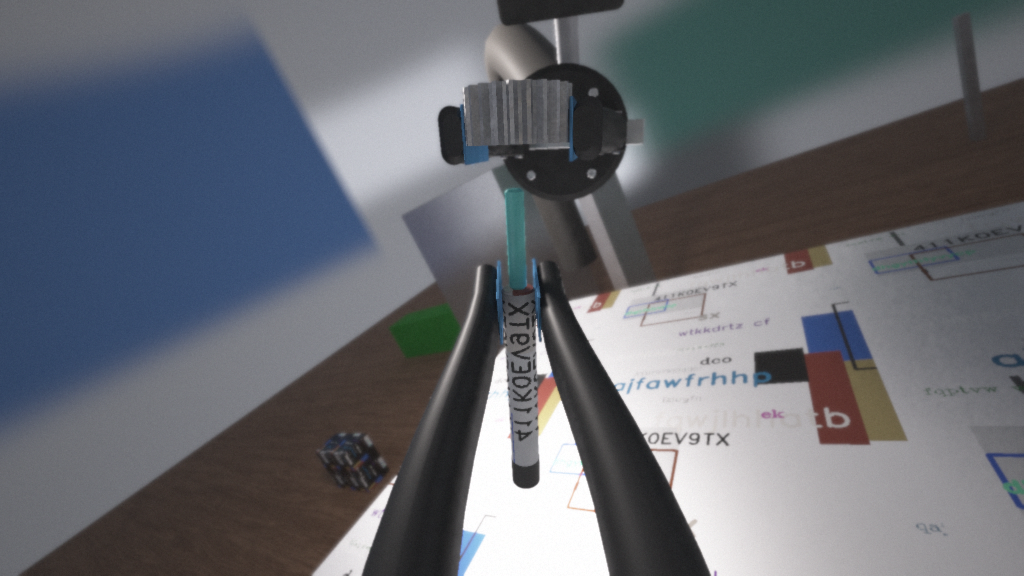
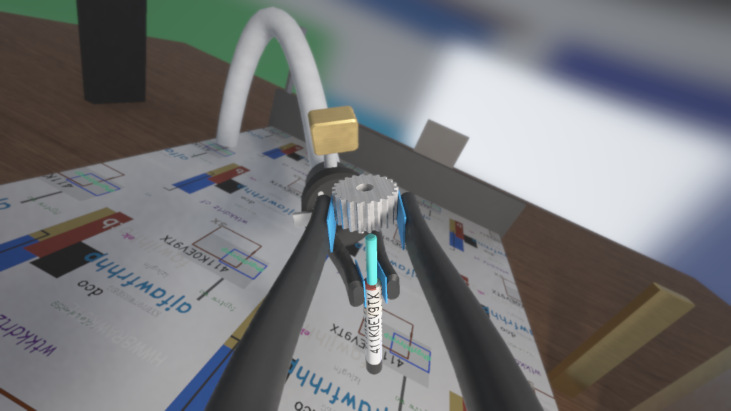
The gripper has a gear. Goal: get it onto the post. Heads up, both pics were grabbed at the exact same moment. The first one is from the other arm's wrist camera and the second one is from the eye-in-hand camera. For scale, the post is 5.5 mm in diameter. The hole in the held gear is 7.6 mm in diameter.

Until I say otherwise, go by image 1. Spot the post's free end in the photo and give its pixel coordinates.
[514, 188]
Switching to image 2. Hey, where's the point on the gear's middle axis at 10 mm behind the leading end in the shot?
[365, 195]
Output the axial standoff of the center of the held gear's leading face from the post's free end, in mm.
11.9 mm
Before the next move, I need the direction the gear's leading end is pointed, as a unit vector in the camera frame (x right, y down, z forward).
[0.04, 0.87, 0.49]
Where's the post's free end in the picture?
[370, 236]
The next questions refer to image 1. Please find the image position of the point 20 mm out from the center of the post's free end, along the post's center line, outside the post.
[510, 112]
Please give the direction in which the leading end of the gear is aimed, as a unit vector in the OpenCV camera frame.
[0.04, 0.94, 0.34]
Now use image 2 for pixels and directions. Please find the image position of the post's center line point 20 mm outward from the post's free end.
[369, 199]
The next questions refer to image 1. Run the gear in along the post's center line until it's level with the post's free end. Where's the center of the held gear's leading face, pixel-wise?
[520, 188]
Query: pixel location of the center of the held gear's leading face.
[518, 144]
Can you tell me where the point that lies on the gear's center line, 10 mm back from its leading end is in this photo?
[517, 104]
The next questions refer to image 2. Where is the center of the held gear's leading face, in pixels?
[366, 215]
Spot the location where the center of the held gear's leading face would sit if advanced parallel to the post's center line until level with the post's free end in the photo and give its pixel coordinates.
[366, 236]
